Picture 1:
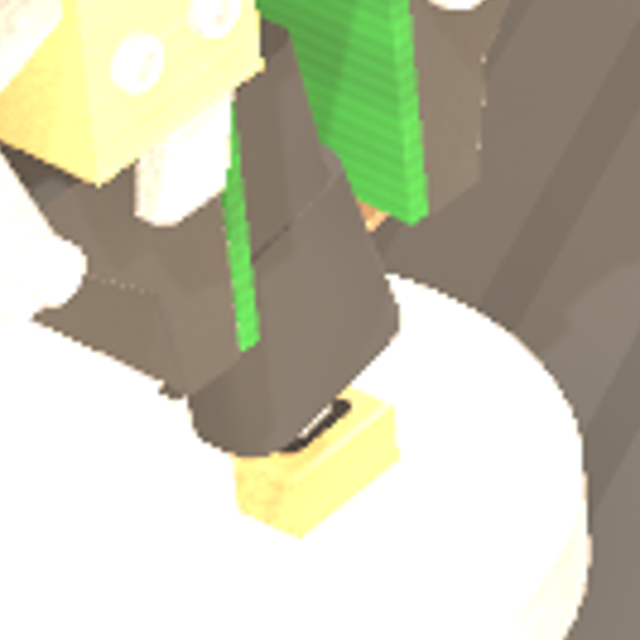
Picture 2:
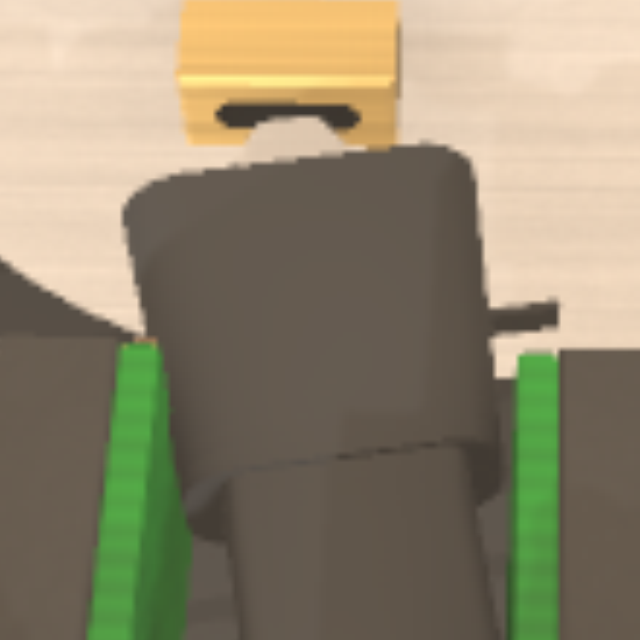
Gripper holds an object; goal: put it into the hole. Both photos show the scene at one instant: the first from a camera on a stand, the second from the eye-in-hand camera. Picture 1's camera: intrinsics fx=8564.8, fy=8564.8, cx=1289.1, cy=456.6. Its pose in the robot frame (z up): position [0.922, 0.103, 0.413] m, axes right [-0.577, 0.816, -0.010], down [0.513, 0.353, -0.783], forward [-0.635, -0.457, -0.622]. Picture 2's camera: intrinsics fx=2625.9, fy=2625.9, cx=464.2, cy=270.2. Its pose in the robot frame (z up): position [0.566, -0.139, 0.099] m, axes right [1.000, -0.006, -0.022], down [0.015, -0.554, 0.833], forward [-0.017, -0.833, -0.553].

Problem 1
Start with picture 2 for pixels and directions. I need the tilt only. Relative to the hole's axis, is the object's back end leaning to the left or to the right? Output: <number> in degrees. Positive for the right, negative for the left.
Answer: 10
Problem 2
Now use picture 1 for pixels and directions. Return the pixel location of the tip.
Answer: (311, 421)
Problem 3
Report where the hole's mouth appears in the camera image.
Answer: (312, 426)
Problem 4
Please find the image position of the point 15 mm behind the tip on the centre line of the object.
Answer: (272, 283)
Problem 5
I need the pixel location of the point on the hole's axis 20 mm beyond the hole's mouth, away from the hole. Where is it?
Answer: (290, 213)
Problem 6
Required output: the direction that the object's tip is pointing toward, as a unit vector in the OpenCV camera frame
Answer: [0.11, 0.68, 0.73]
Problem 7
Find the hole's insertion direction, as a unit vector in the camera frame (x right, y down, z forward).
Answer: [0.01, 0.78, 0.62]
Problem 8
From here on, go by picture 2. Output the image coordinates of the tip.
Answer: (287, 124)
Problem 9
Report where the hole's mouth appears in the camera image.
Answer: (288, 116)
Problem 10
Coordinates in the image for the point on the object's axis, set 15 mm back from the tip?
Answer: (324, 358)
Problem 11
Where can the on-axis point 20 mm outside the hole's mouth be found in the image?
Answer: (264, 439)
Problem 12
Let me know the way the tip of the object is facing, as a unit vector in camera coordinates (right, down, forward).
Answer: [-0.16, -0.82, 0.55]
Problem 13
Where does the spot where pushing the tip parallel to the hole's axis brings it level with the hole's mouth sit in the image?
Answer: (288, 117)
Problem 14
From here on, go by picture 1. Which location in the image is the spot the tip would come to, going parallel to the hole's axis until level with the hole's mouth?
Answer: (312, 426)
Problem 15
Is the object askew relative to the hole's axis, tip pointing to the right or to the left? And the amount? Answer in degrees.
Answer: right, 7°
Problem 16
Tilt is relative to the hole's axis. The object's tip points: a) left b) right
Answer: b
